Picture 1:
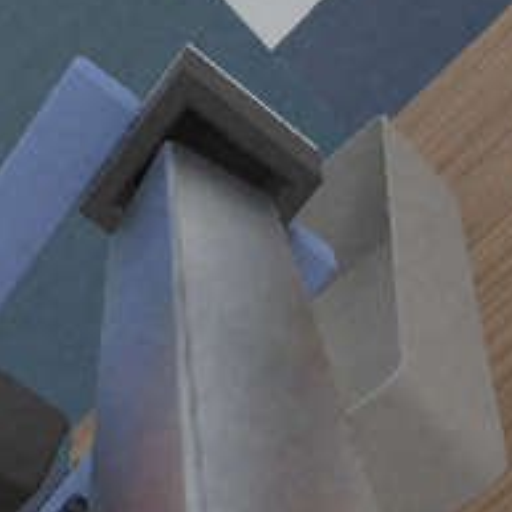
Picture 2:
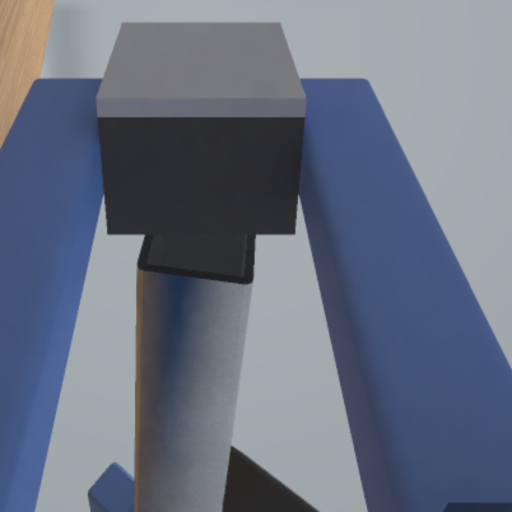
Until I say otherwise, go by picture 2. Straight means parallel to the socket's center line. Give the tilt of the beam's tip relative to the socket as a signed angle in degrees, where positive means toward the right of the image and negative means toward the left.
+3.3°

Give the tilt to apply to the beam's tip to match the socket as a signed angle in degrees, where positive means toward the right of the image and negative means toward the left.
-3.3°

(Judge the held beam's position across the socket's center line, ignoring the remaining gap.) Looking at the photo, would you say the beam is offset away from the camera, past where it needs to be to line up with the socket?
No

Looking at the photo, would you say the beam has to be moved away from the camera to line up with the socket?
Yes

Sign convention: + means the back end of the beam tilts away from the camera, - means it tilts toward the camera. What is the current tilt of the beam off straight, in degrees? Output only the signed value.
+2.3

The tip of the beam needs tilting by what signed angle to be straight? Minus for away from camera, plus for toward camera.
-2.3°
